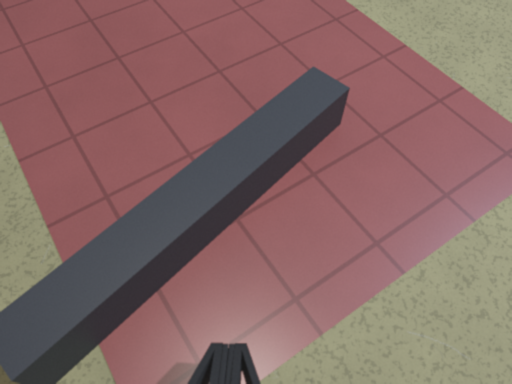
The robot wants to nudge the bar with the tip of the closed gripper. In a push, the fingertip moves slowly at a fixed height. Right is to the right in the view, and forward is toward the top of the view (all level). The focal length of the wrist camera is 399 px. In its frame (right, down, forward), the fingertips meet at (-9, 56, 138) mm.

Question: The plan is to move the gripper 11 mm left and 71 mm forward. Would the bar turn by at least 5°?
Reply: No
